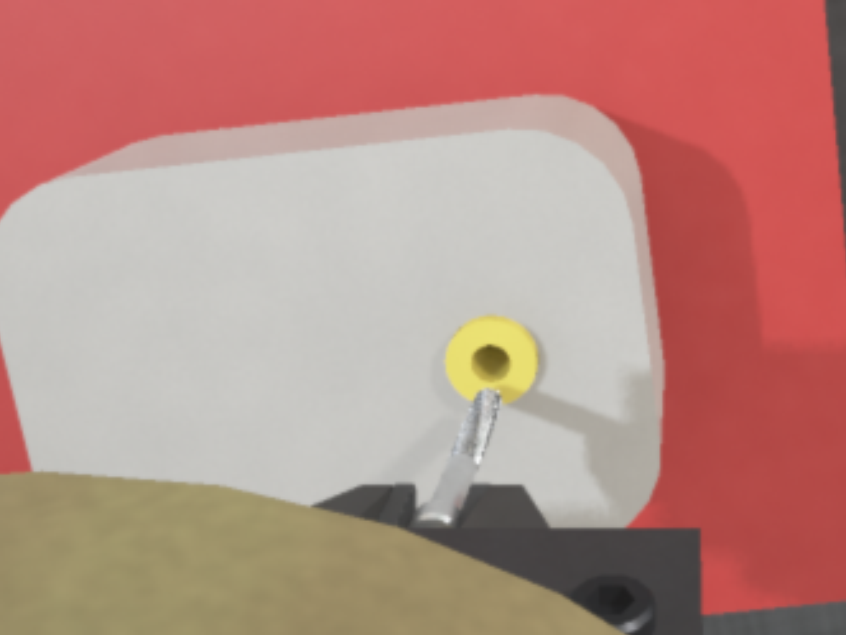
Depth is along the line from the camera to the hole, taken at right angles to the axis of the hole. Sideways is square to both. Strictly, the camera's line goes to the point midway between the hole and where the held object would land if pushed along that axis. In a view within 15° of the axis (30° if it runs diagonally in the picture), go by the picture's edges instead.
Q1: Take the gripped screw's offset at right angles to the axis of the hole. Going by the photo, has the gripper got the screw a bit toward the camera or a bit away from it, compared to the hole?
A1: A bit away from the camera, 3.1 mm.

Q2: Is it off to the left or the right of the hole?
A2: right

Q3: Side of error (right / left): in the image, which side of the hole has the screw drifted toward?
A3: Right
